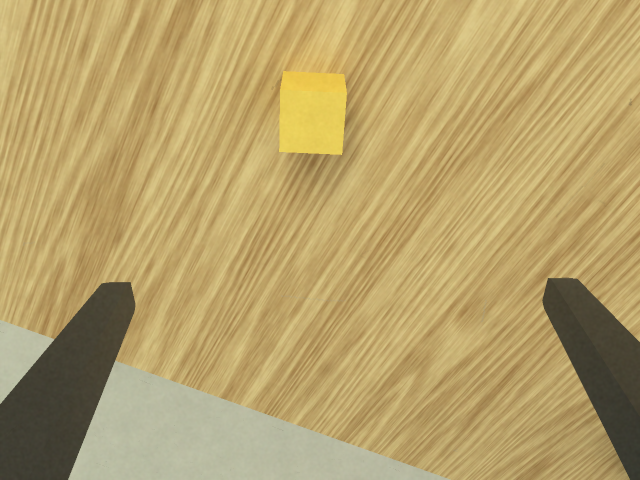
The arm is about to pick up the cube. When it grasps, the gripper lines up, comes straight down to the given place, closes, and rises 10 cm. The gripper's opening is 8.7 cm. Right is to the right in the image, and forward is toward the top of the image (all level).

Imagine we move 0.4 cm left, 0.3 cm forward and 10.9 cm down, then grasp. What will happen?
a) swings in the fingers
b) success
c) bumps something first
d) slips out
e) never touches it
b

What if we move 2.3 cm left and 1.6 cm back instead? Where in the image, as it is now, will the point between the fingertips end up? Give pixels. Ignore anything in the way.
(236, 348)

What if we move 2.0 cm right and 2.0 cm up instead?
(451, 356)

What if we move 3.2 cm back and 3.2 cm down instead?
(333, 314)

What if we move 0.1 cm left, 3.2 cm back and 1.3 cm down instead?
(330, 360)

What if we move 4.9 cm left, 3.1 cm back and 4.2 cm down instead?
(171, 289)

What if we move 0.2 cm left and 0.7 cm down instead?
(329, 271)
